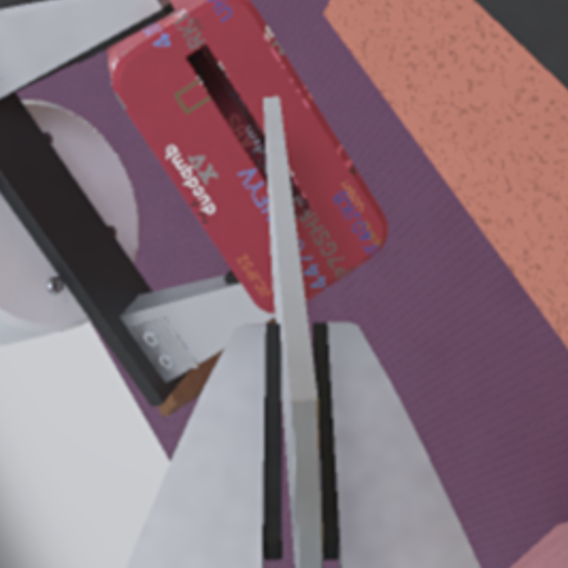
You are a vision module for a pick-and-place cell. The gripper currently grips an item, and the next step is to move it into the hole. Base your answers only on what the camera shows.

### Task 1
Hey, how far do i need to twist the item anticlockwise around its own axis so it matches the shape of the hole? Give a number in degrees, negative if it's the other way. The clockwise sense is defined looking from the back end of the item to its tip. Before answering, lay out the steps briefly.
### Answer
Across its tip, its midline runs from (268, 193) to (283, 192)
Matched to the hole, that would run from (269, 196) to (282, 189)
So it's rolled about 28° clockwise
Answer: +28
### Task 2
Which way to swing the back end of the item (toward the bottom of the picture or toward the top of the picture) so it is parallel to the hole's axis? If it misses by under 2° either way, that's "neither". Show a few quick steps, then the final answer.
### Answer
Tip at (275, 192)
50 mm back along its center line: (291, 355)
If it were straight, that would be at (339, 269)
The difference has a component of 88.0 px toward the bottom of the picture
At about 6.76 px/mm, that's 88.0 / 6.76 = 13.0 mm
Its back end leans asin(13.0 / 50) = 15° that way, so its tip points toward the top of the picture
Answer: up
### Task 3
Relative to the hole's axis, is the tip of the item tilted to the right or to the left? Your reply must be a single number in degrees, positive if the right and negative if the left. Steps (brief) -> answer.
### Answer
Tip at (275, 192)
50 mm back along its center line: (291, 355)
If it were straight, that would be at (339, 269)
The difference has a component of 44.3 px to the left
At about 6.84 px/mm, that's 44.3 / 6.84 = 6.5 mm
Its back end leans asin(6.5 / 50) = 7° that way, so its tip points to the right
Answer: +7
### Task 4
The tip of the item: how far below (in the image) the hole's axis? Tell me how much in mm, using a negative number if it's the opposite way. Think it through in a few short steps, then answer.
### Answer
Tip at (275, 192), hole at (249, 134)
Gap along the axis ≈ 19.5 mm
Pushed straight in, it lands at (259, 172)
Its miss has a component of 38.2 px toward the bottom of the picture
Scale that way ≈ 4.71 px/mm
Offset = 38.2 / 4.71 = 8.1 mm
Answer: +8.1
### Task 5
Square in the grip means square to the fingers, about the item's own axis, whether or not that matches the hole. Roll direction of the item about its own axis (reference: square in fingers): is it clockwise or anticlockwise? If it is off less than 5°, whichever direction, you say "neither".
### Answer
neither
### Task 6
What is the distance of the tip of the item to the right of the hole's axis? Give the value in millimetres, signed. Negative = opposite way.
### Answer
+2.0
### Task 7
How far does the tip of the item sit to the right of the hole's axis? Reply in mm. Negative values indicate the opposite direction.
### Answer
+2.0
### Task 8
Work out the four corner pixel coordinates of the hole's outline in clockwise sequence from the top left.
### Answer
(185, 57), (206, 43), (311, 208), (291, 222)
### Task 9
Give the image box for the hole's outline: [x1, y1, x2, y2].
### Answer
[185, 43, 311, 222]
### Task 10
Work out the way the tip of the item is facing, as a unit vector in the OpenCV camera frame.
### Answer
[-0.04, -0.37, 0.93]
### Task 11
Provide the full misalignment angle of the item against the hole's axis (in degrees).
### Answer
17°
